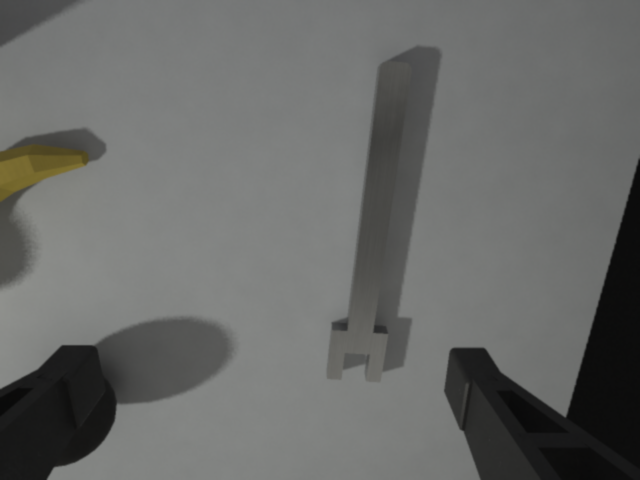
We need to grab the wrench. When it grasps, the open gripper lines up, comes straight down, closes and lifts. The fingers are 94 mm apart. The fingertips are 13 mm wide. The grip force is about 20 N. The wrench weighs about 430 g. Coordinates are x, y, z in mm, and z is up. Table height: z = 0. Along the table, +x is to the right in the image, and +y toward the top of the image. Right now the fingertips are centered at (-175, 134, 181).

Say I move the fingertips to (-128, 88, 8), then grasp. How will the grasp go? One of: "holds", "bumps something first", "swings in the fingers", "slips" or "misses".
holds
